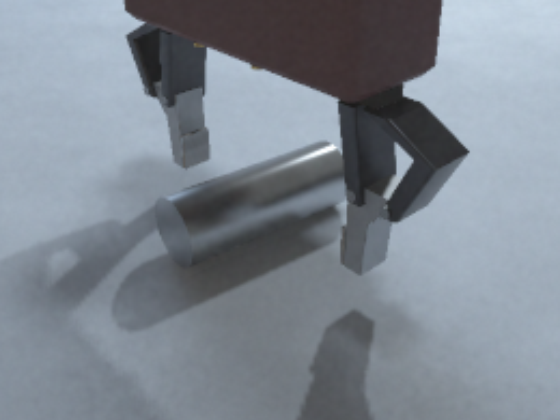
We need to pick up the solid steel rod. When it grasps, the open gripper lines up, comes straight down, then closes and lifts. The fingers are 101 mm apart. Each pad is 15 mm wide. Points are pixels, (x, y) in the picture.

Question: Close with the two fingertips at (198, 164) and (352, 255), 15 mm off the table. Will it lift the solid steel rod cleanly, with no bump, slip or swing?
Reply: Yes.
